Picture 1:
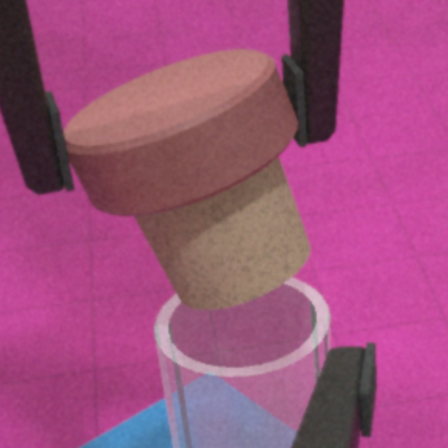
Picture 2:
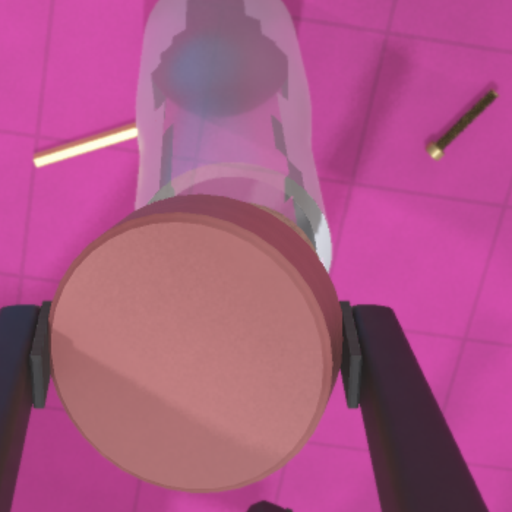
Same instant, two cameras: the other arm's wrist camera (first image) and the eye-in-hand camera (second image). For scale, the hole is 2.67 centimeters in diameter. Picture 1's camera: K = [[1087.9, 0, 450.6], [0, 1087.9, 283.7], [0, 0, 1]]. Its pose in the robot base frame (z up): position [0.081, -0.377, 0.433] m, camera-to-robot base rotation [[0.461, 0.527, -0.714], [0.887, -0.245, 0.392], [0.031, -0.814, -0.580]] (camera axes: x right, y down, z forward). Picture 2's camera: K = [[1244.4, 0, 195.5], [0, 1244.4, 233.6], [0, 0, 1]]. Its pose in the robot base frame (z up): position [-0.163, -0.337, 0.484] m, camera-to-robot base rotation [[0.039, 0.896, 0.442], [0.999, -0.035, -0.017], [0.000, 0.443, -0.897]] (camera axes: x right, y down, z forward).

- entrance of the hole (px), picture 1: (243,320)
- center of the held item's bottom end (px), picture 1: (244,269)
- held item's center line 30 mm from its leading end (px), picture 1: (176,117)
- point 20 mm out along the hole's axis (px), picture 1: (233,227)
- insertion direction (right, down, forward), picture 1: [-0.03, 0.81, 0.58]
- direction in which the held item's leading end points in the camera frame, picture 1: [0.28, 0.82, 0.49]
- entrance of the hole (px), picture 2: (231,254)
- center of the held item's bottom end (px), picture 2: (241,282)
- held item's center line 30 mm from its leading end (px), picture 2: (191,348)
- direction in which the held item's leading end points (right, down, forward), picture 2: [0.25, -0.24, 0.94]
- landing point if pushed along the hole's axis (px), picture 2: (239,250)
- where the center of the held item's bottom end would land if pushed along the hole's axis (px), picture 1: (249,316)
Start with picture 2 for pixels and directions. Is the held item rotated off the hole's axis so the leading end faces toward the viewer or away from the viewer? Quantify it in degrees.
away, 13 deg
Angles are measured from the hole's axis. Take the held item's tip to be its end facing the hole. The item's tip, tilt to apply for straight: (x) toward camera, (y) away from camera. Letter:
x
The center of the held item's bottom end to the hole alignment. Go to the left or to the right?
left
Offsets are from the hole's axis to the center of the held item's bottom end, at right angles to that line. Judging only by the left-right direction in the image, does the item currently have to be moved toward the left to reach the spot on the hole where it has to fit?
Yes
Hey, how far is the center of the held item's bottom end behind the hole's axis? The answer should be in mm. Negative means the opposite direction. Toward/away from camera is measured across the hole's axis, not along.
-1
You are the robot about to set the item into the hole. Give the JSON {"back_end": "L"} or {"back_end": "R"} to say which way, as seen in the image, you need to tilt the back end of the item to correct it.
{"back_end": "R"}
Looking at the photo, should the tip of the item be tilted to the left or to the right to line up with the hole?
To the left.
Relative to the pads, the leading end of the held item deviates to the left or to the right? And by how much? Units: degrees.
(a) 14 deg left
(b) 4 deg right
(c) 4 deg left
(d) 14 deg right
d
